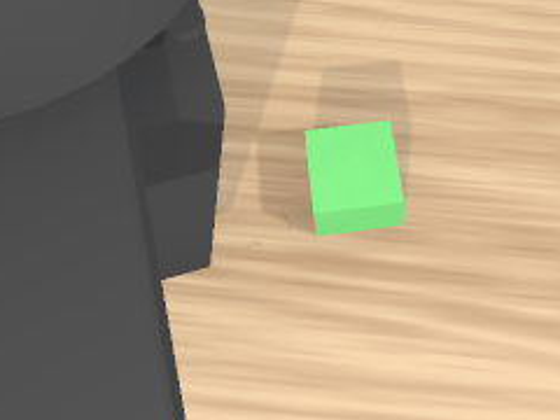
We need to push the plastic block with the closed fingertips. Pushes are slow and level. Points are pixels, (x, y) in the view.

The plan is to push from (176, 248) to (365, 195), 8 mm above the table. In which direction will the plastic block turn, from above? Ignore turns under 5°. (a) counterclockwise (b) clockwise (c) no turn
a
